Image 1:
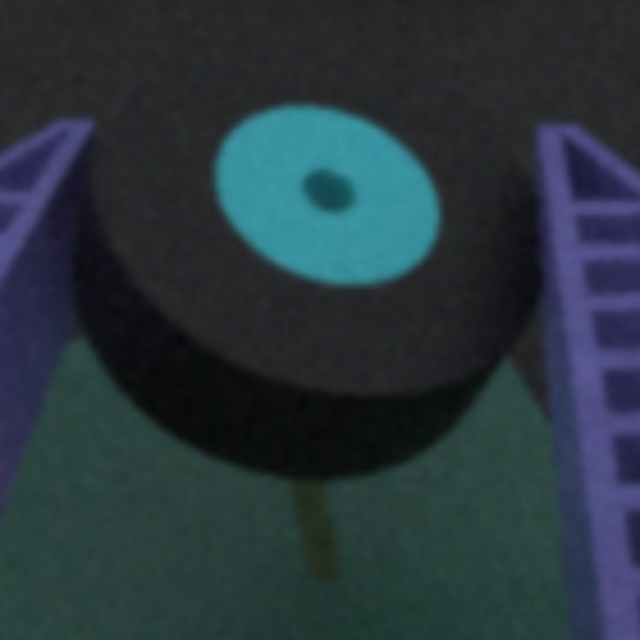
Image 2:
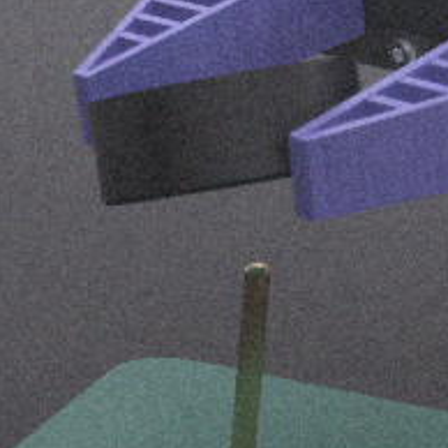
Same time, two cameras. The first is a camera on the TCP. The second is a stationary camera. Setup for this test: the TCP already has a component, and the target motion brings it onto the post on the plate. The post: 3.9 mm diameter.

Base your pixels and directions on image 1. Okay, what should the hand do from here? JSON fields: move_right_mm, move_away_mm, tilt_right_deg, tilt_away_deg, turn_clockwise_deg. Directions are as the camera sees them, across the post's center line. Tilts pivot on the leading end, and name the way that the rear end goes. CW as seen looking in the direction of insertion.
{"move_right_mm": -1.3, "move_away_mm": -6.0, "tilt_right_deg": -19, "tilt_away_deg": 5, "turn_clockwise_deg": 0}
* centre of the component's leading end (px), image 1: (286, 294)
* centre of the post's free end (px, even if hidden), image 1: (296, 427)
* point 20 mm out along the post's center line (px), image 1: (272, 301)
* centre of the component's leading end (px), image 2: (236, 184)
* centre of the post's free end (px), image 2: (258, 264)
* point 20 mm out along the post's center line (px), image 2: (269, 133)
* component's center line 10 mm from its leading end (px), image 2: (225, 115)
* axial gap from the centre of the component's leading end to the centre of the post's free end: 13.4 mm
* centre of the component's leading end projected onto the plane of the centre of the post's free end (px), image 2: (229, 272)
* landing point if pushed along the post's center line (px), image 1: (300, 376)

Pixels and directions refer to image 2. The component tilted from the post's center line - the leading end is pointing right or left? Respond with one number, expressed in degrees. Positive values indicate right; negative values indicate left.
+14.1

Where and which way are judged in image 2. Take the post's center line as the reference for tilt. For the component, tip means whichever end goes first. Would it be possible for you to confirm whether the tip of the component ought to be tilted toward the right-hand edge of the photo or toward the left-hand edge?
It ought to be tilted toward the left-hand edge.
